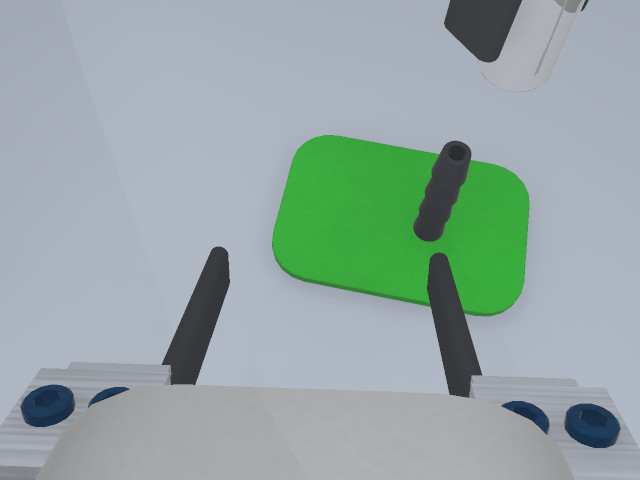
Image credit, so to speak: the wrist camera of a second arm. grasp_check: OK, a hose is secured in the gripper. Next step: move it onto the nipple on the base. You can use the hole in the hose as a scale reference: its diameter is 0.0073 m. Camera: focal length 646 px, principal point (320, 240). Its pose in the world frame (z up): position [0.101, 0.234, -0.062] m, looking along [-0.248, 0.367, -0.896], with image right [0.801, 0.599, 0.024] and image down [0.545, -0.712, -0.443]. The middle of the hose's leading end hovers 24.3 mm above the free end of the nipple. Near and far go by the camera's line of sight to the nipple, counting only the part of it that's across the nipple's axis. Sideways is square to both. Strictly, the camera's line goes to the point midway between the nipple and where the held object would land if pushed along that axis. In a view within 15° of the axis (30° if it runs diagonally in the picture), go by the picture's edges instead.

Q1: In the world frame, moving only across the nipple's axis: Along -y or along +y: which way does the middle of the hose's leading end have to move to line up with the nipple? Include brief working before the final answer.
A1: Move right ≈ -3.2 mm, along [0.97, 0.23, 0.00]
Move to the far side ≈ -1.1 mm, along [-0.23, 0.97, 0.00]
y: -3.2 × 0.23 + -1.1 × 0.97 = -1.8 mm
Answer: -y
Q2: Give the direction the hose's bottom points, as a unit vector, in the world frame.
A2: [0.03, 0.07, -1.00]
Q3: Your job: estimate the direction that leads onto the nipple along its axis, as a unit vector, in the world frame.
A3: [0.00, 0.00, -1.00]
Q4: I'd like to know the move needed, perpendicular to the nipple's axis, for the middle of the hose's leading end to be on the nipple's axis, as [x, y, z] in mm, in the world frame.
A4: [-2.9, -1.8, 0.0]
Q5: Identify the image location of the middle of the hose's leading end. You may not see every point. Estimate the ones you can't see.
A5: (515, 62)
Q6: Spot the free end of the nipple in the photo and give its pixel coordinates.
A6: (456, 152)
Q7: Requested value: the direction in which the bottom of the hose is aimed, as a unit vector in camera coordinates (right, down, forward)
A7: [0.04, 0.41, 0.91]
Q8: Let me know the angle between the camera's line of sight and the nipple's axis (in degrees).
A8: 36 deg
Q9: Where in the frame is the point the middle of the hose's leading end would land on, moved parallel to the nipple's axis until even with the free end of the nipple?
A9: (475, 154)
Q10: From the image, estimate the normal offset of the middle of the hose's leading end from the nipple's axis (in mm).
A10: 3.4 mm
